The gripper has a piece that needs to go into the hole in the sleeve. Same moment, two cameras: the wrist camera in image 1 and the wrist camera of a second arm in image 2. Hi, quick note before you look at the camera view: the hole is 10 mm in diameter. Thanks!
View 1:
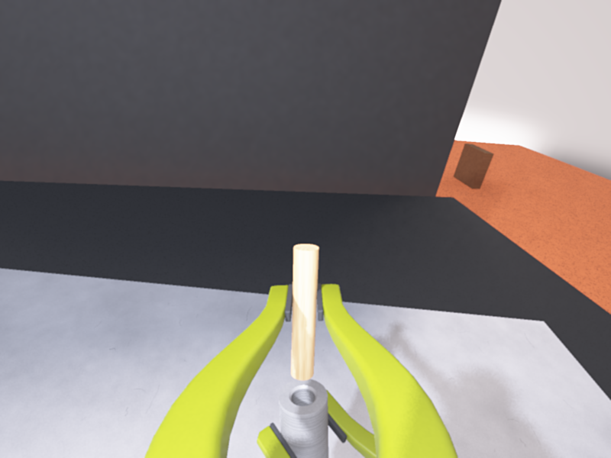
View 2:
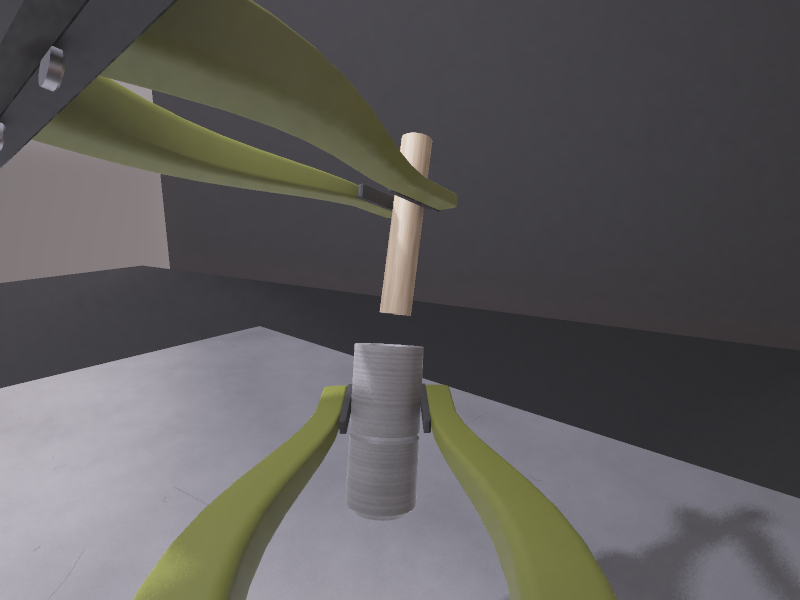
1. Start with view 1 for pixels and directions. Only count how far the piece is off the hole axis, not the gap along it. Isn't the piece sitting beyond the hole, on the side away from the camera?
Yes

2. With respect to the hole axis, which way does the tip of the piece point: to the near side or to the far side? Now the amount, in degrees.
2° to the near side

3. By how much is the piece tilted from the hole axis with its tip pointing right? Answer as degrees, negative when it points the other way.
-4
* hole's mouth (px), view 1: (303, 395)
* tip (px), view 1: (302, 372)
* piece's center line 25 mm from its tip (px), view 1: (304, 318)
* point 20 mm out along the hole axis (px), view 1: (301, 353)
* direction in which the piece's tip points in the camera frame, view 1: [-0.03, 0.97, 0.22]
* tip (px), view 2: (395, 314)
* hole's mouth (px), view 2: (389, 345)
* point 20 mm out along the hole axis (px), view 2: (393, 278)
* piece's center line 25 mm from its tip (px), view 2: (405, 232)
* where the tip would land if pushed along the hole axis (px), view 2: (393, 345)
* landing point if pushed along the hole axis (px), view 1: (303, 391)

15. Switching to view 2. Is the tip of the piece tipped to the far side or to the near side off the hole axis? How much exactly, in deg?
1° to the far side

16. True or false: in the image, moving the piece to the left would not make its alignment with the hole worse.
True

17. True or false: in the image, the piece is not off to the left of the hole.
True
